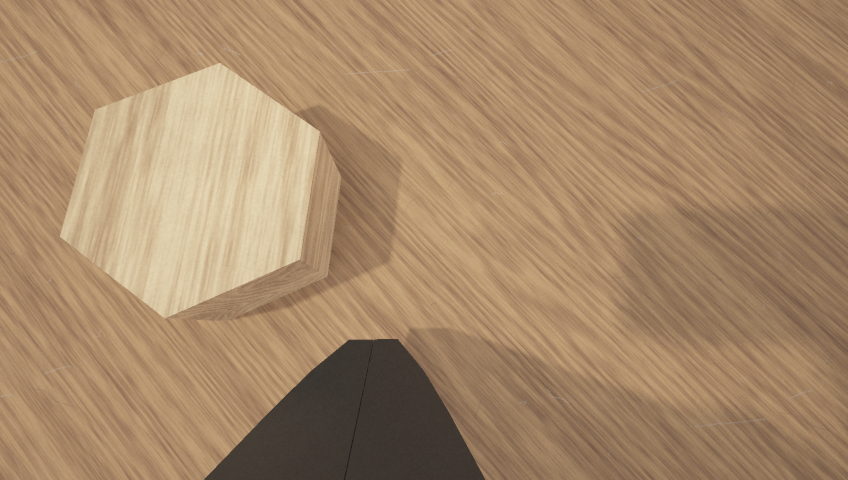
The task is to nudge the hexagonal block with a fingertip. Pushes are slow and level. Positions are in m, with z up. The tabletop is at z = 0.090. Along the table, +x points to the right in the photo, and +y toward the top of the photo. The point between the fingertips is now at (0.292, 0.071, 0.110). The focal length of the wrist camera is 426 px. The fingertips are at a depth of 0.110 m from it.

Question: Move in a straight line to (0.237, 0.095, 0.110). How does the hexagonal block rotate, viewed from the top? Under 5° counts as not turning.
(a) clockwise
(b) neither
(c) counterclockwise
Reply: a

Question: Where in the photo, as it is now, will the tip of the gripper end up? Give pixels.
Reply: (171, 265)

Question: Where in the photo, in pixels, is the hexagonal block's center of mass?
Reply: (223, 201)

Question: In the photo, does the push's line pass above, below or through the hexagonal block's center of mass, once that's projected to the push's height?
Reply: Below it
